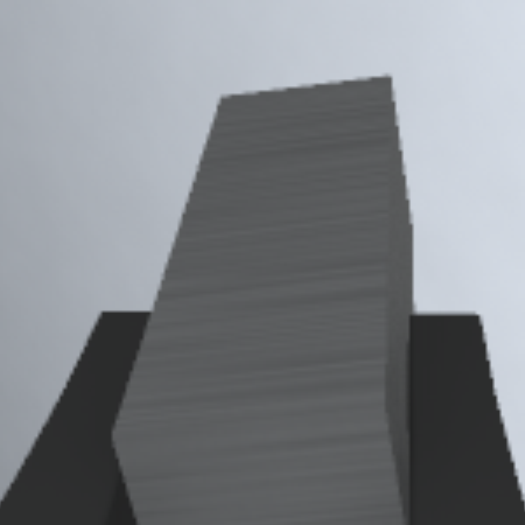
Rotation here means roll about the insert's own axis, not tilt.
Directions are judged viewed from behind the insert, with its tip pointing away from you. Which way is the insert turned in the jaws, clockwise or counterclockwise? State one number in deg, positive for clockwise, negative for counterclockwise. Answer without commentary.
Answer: -8
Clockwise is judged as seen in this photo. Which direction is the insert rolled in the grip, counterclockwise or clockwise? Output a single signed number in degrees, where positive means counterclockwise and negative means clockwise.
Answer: 8
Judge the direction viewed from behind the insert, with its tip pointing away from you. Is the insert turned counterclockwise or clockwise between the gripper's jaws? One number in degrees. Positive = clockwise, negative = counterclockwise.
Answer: -8
